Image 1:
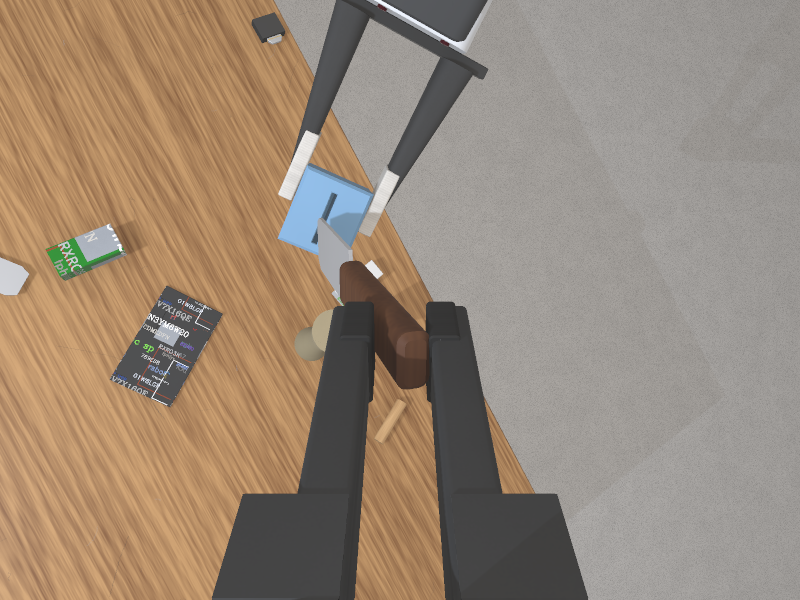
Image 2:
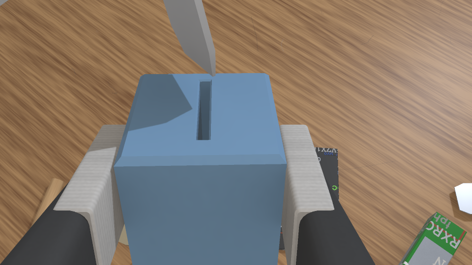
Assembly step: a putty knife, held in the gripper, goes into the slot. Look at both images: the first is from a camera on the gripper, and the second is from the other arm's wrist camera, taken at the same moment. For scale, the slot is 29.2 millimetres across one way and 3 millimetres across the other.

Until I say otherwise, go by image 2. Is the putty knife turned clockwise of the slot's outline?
No.
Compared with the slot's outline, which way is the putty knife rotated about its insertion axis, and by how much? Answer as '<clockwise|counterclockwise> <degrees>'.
counterclockwise 25
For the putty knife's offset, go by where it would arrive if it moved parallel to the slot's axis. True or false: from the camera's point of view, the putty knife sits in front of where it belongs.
False
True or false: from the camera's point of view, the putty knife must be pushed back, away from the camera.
False
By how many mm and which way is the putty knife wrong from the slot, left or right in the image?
1 mm left
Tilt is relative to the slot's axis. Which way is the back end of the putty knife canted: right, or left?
It's canted left.
